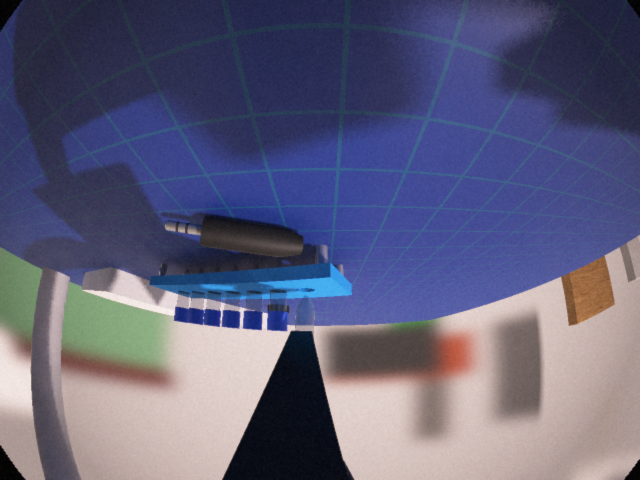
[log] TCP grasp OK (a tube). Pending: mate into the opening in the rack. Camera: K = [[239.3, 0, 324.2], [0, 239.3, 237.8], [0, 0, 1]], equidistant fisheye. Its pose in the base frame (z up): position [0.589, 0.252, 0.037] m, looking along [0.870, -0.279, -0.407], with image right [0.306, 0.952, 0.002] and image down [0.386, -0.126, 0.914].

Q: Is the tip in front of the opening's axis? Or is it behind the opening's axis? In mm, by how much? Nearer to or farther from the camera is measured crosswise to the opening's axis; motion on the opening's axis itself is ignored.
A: Unclear from this view: probably between 5 mm in front and 5 mm behind. A closer look or another angle would help.
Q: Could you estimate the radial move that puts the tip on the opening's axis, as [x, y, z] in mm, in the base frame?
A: [0.1, -0.3, 0.0]
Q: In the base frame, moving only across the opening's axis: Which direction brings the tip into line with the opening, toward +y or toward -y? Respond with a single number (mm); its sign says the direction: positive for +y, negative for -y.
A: 0
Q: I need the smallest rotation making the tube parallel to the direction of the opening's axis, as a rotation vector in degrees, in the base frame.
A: [6, 19, 0]
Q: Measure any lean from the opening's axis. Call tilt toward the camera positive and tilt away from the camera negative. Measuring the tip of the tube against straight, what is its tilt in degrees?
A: -20°
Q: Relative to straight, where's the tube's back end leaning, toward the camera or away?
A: It's leaning toward the camera.
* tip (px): [306, 296]
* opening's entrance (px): [305, 290]
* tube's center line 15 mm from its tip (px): [304, 326]
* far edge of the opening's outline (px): [305, 291]
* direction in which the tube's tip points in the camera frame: [0.00, -0.72, 0.69]
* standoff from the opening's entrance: 3 mm
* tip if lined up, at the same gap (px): [305, 296]
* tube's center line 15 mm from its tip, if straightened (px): [305, 328]
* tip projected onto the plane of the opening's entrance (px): [306, 290]
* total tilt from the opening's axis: 20°
